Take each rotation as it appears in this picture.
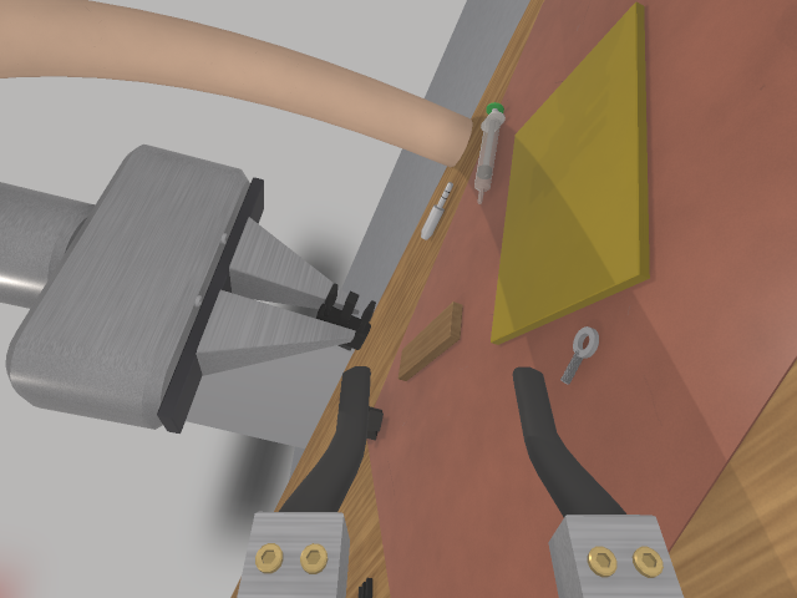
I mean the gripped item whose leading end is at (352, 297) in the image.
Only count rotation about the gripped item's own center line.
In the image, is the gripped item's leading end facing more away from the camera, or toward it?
toward

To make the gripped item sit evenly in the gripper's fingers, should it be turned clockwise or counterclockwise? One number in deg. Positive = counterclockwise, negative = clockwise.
12

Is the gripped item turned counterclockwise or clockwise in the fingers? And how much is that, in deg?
clockwise, 12°
